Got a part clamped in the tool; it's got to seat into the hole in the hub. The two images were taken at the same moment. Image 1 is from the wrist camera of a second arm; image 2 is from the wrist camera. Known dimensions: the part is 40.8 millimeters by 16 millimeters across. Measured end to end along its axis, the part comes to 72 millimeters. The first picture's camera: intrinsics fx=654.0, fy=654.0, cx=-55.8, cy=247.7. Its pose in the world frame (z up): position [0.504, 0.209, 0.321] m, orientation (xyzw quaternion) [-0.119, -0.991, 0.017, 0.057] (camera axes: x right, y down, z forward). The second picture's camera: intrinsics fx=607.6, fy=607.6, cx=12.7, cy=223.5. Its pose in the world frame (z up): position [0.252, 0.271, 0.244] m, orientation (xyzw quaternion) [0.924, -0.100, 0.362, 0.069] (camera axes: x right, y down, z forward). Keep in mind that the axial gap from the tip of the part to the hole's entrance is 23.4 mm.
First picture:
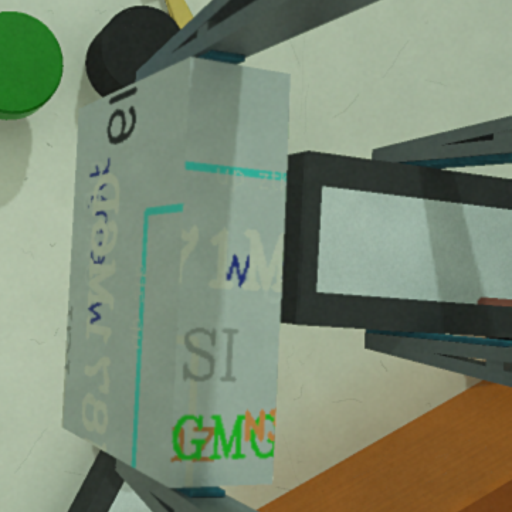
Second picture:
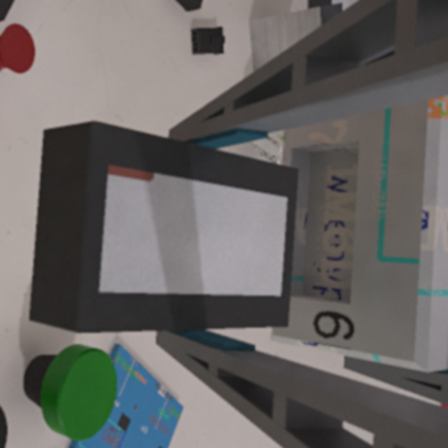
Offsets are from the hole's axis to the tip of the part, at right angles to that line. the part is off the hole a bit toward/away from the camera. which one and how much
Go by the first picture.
away, 1.2 mm
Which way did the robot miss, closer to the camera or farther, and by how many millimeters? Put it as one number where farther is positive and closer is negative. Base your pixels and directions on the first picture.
+1.2 mm
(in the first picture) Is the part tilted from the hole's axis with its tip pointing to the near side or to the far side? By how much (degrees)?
Far side, 1 deg
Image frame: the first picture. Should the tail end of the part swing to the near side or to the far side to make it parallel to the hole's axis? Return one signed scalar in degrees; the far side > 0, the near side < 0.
1
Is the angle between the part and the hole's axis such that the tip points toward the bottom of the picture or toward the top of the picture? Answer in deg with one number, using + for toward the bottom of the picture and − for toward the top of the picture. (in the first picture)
-1
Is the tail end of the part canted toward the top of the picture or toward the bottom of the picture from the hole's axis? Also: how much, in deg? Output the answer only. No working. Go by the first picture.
Down, 1 deg
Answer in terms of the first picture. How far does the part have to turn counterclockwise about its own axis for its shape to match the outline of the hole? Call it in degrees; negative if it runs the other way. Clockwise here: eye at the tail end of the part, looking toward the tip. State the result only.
0
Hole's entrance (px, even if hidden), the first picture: (194, 265)
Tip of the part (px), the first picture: (276, 238)
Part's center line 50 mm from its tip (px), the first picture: (435, 254)
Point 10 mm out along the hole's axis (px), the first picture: (230, 268)
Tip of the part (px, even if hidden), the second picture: (266, 246)
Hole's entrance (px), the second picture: (319, 221)
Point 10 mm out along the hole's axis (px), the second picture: (299, 219)
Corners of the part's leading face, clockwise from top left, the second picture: (246, 173), (297, 171), (287, 324), (237, 316)
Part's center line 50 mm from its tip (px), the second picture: (135, 232)
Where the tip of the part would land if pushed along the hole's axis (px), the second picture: (314, 249)
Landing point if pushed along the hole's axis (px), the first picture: (194, 231)
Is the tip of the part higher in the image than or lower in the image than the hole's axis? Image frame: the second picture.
Lower
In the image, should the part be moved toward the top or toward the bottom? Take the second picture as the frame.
Top
